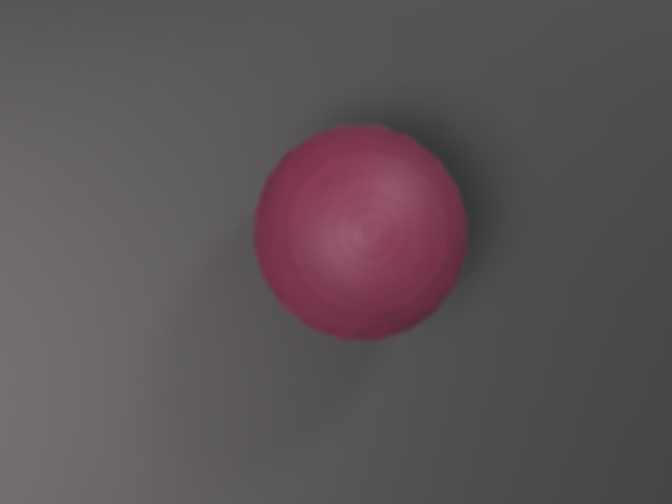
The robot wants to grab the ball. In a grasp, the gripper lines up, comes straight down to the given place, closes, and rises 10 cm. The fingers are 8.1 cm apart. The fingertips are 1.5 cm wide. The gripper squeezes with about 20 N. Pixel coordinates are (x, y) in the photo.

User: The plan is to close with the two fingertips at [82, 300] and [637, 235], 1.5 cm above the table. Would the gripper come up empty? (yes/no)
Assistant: no
